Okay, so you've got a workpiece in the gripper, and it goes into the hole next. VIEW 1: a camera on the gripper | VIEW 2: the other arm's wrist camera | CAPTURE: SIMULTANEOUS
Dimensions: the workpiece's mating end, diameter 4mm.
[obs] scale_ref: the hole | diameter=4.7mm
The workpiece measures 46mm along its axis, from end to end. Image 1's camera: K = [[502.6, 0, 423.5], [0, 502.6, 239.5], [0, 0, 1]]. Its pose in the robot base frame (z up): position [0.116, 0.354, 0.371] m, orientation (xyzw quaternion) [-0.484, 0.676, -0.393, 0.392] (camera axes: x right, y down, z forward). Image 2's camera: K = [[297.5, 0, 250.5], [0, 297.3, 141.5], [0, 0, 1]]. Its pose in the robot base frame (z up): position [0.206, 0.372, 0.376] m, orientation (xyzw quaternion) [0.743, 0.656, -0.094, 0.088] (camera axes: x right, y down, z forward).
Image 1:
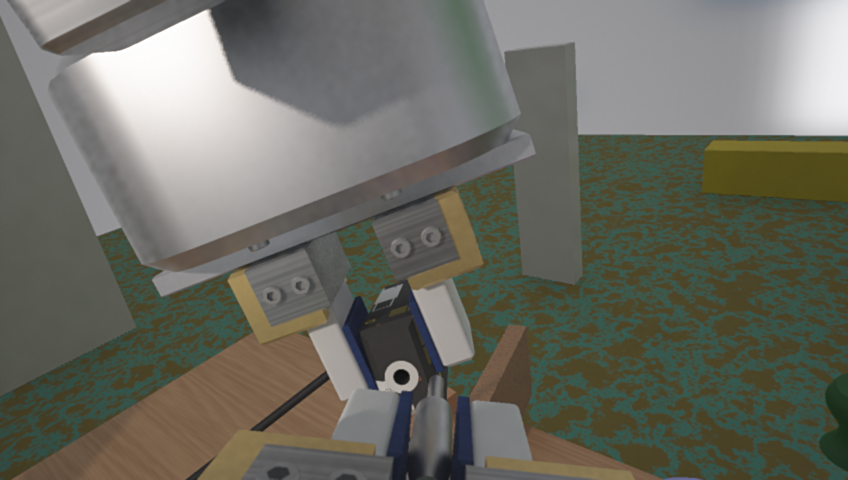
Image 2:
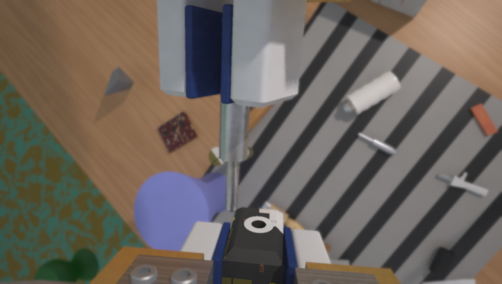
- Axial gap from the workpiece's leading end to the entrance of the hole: 2.6 mm
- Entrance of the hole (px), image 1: [401, 377]
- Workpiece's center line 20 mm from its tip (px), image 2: [233, 150]
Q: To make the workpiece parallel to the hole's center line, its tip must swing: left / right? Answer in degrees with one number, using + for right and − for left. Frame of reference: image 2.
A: 0.0
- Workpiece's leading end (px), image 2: [231, 209]
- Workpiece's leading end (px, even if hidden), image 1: [436, 381]
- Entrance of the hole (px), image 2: [258, 224]
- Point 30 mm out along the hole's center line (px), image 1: [386, 434]
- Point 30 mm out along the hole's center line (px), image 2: [264, 131]
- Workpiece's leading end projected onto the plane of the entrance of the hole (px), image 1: [436, 377]
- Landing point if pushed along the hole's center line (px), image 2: [231, 216]
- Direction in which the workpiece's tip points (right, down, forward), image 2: [-0.05, 0.96, 0.29]
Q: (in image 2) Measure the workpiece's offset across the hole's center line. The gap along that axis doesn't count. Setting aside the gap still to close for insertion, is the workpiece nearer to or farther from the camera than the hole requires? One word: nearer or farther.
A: farther
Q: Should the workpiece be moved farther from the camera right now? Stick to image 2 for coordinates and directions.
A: No
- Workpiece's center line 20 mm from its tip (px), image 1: [433, 417]
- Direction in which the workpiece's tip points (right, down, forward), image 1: [0.06, -0.14, 0.99]
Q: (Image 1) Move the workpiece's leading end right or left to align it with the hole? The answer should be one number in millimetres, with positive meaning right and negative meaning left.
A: -9.5
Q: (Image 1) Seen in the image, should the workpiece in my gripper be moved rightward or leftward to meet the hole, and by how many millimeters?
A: Leftward, 9.5 mm
